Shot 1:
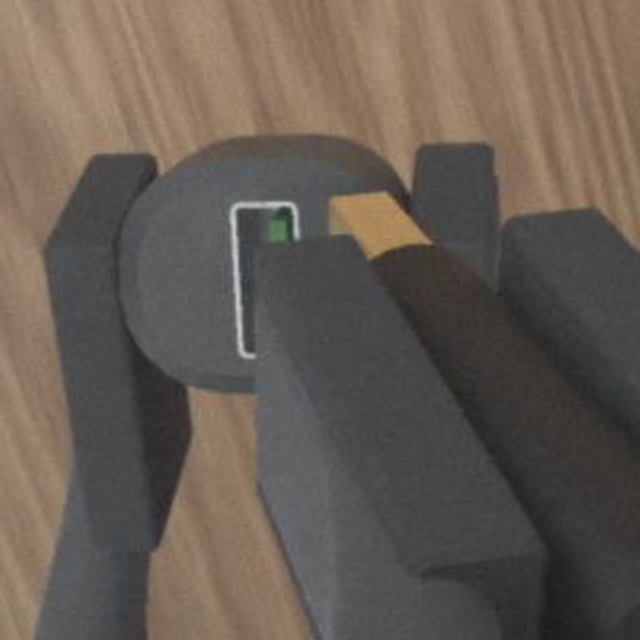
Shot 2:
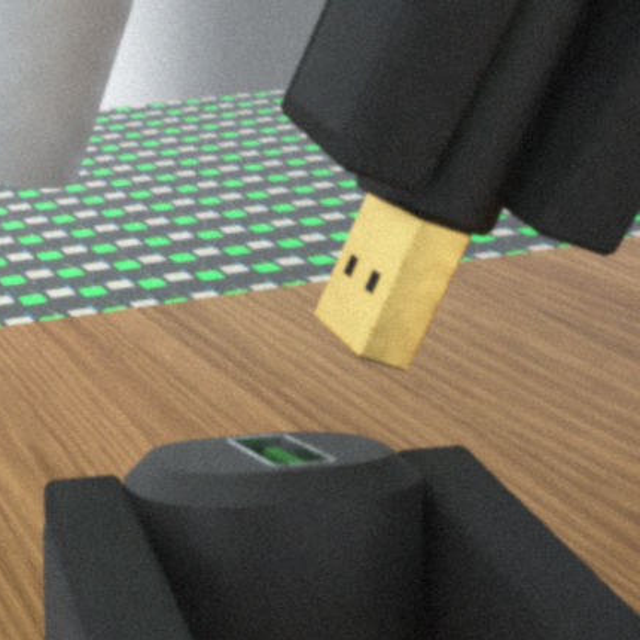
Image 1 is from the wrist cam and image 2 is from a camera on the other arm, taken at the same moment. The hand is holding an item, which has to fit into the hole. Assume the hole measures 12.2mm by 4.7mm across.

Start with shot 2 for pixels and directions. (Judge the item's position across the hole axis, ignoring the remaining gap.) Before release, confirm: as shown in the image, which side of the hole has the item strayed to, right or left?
Right
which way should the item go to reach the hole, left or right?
left
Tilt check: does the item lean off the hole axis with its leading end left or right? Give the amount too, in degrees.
left, 24°
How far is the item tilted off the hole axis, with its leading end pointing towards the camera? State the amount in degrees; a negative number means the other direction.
-5
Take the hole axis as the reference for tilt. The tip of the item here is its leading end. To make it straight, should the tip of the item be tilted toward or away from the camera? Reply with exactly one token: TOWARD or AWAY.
TOWARD
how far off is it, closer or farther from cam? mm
farther, 5.3 mm
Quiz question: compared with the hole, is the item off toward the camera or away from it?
Away from it
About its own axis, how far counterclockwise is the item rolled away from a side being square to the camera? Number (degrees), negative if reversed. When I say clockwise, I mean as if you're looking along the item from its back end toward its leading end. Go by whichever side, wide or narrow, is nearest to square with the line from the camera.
+25
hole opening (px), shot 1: [267, 280]
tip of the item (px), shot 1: [358, 267]
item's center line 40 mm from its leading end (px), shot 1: [582, 571]
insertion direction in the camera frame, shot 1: [0.31, -0.11, 0.94]
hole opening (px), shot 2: [278, 449]
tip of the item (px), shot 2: [357, 342]
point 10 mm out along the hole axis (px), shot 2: [273, 331]
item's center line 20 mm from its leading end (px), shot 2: [461, 116]
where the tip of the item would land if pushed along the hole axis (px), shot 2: [360, 436]
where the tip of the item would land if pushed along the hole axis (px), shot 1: [368, 247]
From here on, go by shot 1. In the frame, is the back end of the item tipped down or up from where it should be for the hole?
down
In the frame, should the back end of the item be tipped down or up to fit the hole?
up
